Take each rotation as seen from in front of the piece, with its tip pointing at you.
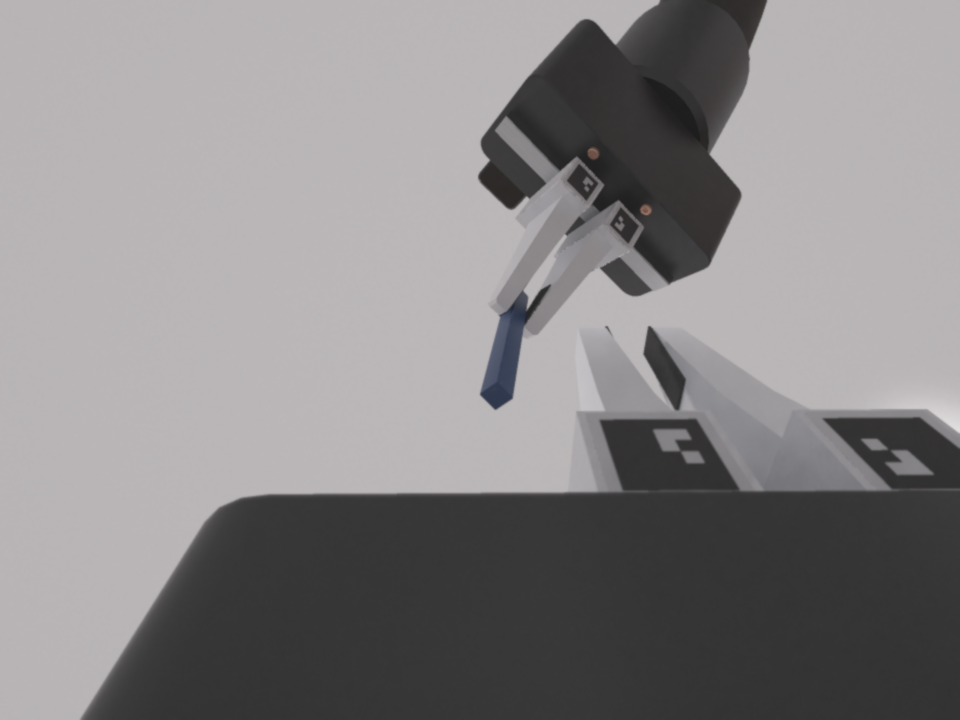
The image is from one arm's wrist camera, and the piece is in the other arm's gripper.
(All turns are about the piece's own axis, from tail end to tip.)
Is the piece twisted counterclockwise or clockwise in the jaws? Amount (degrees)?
Clockwise, 6°

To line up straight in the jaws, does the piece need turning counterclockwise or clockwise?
Counterclockwise
